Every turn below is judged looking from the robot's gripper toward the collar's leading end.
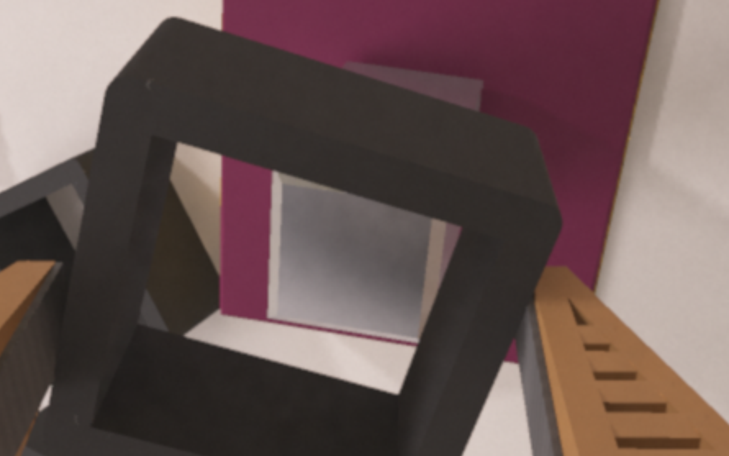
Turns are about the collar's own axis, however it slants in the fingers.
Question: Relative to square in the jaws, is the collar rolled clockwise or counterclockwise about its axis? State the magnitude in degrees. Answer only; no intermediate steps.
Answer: 17 deg clockwise

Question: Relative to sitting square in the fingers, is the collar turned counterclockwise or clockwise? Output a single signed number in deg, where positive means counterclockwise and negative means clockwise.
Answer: -17
